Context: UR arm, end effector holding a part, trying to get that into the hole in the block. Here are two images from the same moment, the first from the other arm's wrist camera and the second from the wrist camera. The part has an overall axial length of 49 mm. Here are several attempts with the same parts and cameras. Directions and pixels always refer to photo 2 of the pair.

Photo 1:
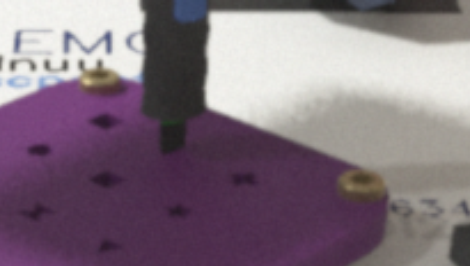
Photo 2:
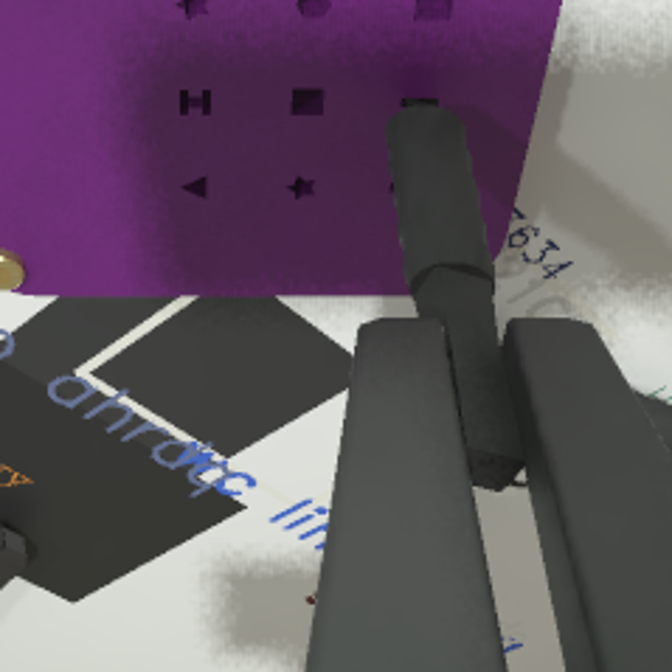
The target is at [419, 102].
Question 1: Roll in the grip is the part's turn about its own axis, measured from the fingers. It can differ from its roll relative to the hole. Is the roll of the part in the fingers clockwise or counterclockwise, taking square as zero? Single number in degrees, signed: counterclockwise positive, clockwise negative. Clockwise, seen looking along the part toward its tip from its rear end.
-20.5
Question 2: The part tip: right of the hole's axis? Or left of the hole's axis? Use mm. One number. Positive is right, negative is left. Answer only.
0
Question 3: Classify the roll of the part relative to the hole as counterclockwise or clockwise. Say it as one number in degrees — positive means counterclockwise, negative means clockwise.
-20.5
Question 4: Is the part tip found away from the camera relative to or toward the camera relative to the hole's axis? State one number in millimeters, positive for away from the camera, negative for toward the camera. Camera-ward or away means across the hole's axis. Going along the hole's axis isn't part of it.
0
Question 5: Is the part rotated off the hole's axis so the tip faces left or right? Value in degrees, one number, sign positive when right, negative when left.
0.5

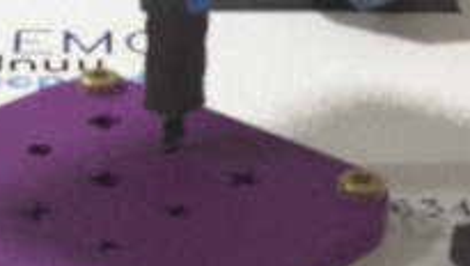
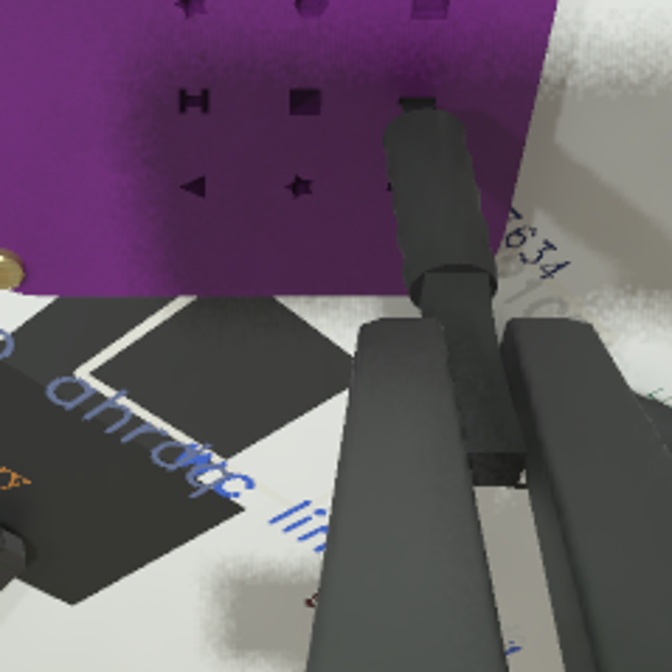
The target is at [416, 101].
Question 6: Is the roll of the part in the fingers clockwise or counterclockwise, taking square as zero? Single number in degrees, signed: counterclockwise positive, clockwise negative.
0.0
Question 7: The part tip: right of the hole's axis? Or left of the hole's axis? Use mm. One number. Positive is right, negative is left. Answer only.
0
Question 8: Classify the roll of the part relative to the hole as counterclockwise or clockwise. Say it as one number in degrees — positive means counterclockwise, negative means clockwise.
0.0
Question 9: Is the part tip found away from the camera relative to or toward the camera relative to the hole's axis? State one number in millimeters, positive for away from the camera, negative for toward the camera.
0
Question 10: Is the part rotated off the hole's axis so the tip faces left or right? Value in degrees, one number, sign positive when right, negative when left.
0.0

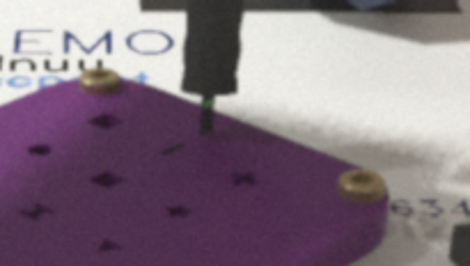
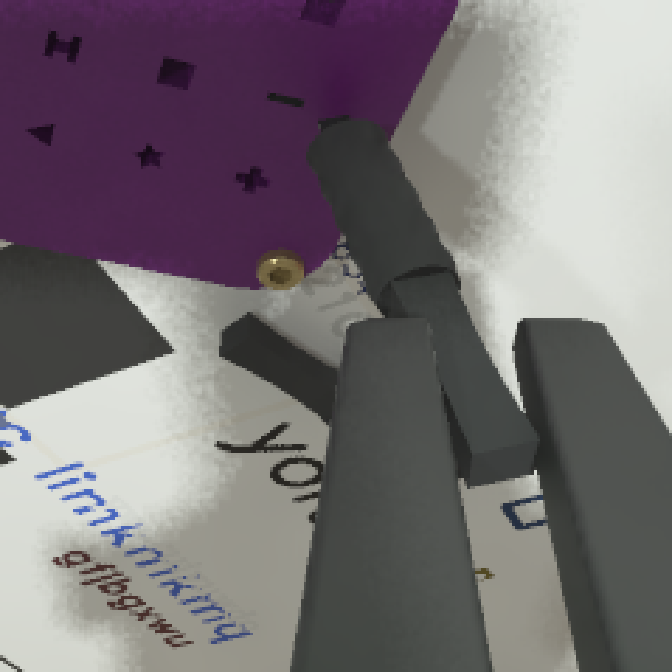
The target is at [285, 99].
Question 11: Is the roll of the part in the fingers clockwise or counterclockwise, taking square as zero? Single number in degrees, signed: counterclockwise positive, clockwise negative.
3.2
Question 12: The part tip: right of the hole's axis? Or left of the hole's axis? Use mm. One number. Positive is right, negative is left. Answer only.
5
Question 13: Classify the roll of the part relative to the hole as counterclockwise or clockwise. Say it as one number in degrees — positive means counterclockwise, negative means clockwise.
18.6
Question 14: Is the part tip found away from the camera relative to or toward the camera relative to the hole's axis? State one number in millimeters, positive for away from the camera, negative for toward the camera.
3
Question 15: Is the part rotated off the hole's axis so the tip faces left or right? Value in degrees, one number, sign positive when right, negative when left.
-13.6

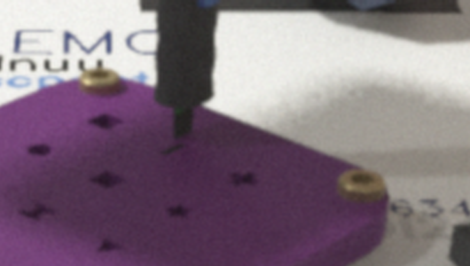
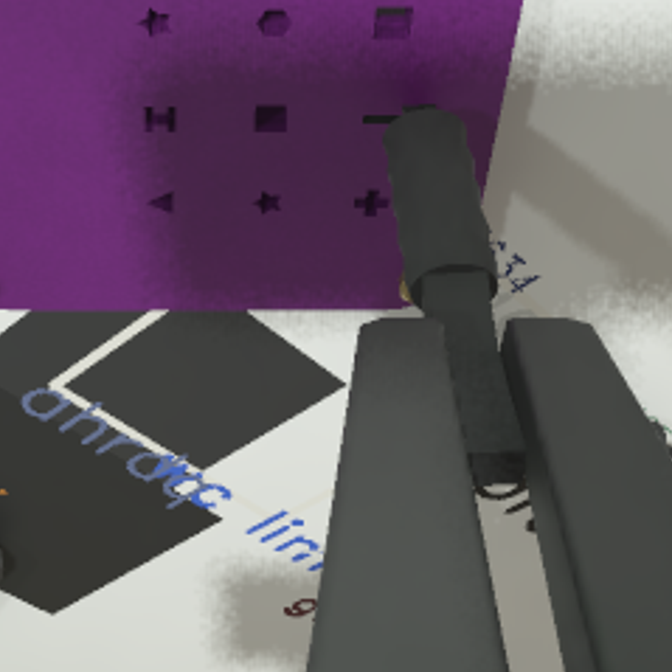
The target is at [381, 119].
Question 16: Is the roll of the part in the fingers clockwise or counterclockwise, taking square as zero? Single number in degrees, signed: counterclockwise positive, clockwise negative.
4.3
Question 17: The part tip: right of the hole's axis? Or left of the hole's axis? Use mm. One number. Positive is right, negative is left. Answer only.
4
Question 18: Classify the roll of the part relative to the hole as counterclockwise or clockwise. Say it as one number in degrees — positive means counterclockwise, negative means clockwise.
4.3
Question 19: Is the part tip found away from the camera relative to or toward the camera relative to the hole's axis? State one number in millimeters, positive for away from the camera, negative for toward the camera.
-1
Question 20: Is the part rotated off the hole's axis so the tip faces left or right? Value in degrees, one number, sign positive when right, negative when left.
0.0

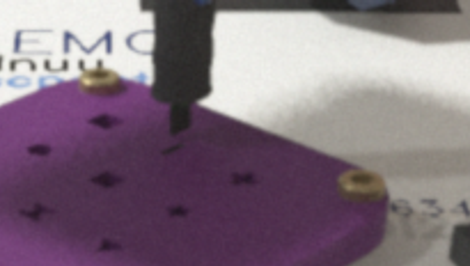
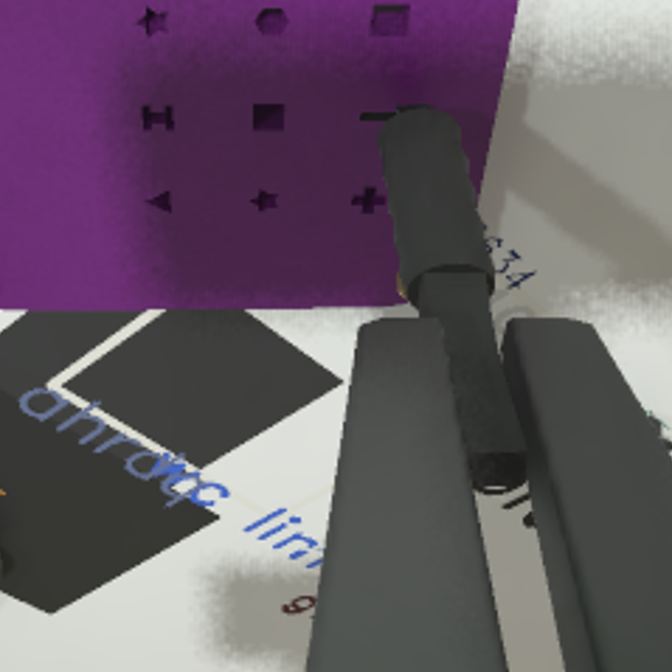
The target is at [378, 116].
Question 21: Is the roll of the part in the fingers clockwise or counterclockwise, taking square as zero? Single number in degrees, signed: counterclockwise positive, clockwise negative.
0.0
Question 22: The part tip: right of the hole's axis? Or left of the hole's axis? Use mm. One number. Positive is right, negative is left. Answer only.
4
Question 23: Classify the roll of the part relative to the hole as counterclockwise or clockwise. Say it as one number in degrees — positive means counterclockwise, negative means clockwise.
0.0
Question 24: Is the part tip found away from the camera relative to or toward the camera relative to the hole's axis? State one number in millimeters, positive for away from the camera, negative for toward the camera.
-1
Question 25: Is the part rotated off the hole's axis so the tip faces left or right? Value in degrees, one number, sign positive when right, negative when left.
-0.1

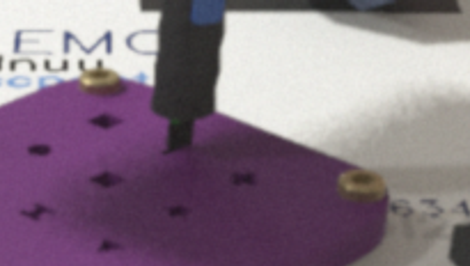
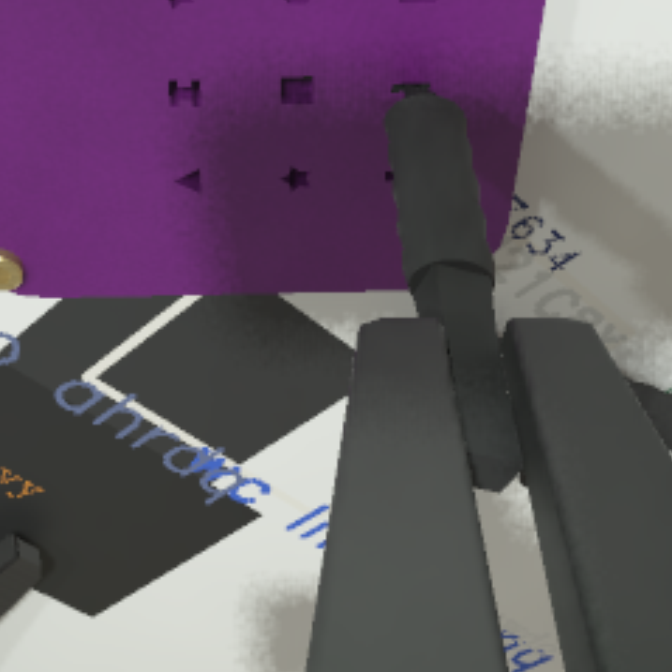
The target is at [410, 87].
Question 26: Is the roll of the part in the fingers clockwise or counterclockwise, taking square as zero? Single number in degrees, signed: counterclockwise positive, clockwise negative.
-18.3
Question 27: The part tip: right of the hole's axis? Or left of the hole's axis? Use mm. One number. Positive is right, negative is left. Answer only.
1
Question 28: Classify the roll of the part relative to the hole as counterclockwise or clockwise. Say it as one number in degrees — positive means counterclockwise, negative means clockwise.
-20.7
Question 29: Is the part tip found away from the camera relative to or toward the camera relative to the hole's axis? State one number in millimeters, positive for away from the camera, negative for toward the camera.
0
